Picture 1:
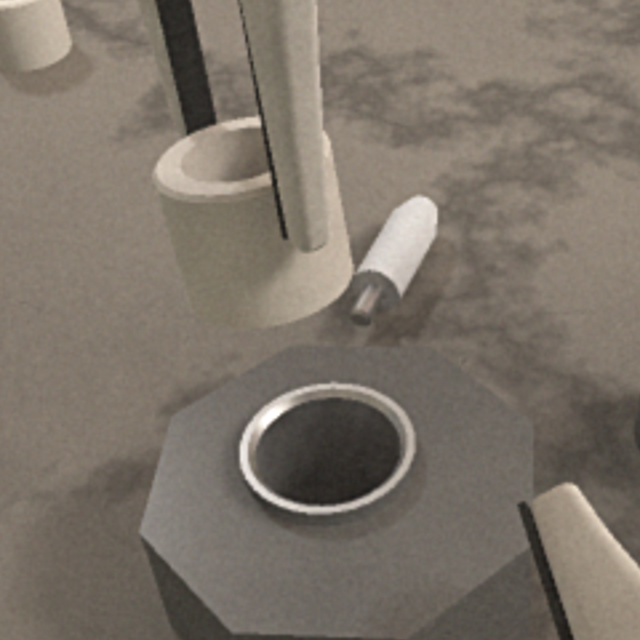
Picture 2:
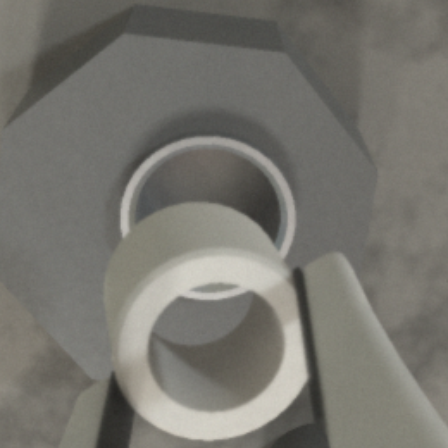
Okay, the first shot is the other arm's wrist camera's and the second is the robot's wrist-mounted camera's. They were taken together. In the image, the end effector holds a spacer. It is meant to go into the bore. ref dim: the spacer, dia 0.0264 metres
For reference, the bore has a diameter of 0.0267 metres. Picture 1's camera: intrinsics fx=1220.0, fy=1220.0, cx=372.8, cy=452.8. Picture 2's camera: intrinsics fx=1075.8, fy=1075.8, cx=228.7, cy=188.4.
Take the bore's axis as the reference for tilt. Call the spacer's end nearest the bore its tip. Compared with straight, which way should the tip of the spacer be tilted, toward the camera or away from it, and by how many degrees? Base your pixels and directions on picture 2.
Toward the camera, 4.7°
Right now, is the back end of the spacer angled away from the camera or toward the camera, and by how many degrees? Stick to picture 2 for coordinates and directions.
Toward the camera, 4.7 degrees
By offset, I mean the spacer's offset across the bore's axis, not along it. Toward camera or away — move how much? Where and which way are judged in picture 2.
5.0 mm away from the camera.
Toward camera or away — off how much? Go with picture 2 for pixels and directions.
5.0 mm toward the camera.
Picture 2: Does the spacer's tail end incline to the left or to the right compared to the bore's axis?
right
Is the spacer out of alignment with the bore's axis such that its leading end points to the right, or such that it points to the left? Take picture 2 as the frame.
left
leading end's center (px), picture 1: (270, 280)
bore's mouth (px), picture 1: (327, 445)
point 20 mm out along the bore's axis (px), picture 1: (315, 365)
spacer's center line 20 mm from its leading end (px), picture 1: (242, 164)
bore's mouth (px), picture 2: (208, 220)
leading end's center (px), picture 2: (194, 289)
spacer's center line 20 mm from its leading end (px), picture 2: (214, 343)
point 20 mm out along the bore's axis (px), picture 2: (207, 264)
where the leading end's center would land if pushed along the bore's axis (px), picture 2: (198, 194)
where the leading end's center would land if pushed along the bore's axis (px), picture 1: (299, 453)
